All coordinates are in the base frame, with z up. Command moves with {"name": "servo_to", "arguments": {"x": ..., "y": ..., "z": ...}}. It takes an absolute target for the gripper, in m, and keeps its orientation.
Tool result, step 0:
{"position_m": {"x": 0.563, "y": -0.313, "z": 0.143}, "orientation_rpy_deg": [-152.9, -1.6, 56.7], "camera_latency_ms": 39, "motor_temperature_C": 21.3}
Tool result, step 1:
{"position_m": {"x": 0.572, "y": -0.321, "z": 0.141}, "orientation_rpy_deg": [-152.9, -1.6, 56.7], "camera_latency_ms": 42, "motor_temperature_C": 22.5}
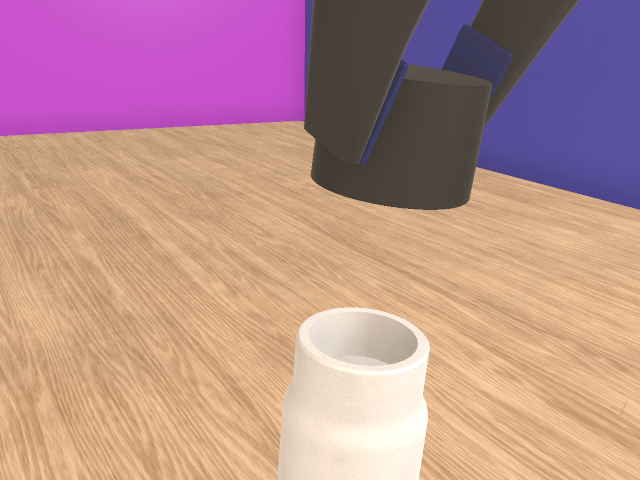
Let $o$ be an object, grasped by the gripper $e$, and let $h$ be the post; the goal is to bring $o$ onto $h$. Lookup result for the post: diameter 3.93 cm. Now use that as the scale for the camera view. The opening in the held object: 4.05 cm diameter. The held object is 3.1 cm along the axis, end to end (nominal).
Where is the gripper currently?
{"x": 0.572, "y": -0.321, "z": 0.141}
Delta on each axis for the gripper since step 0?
{"x": 0.009, "y": -0.008, "z": -0.002}
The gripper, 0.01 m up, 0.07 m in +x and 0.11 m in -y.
{"name": "servo_to", "arguments": {"x": 0.642, "y": -0.431, "z": 0.151}}
